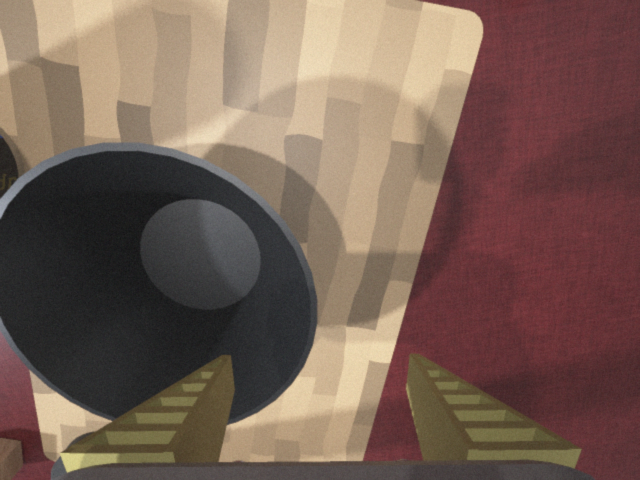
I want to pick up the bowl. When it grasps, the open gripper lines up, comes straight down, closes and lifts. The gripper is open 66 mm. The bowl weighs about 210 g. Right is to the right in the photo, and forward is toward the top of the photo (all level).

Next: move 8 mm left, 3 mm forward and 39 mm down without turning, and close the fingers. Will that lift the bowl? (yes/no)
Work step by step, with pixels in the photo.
Open fingertips: [236, 309] and [372, 308]
Their height above the table: 83 mm
Way in: clear.
Between the pads: nothing. They close 8 mm short of it.
Answer: no
